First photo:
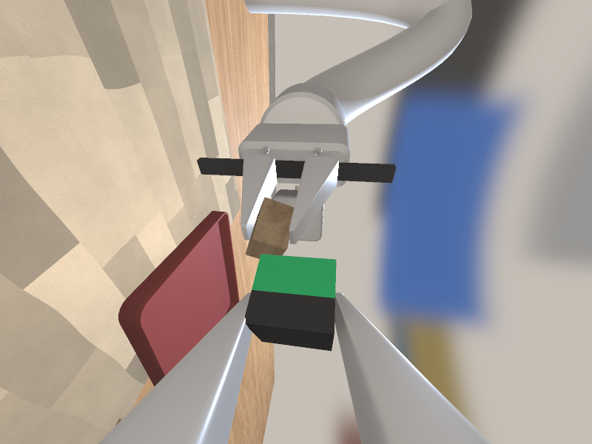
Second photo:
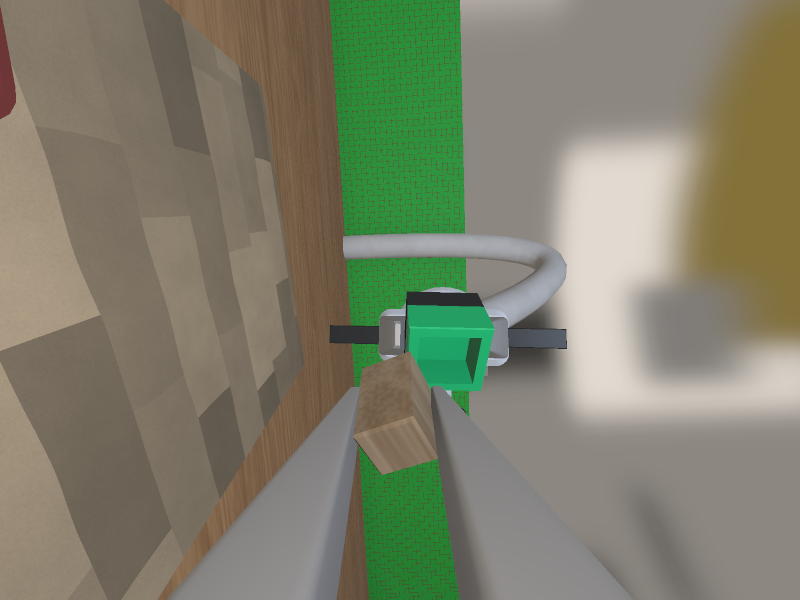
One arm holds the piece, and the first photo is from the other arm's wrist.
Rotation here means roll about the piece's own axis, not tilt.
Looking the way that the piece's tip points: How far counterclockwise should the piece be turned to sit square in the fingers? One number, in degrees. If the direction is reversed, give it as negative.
-24
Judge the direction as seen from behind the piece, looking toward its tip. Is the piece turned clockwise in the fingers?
no
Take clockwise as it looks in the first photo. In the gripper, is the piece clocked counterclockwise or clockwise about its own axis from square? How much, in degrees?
clockwise, 24 degrees
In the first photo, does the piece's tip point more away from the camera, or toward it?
toward
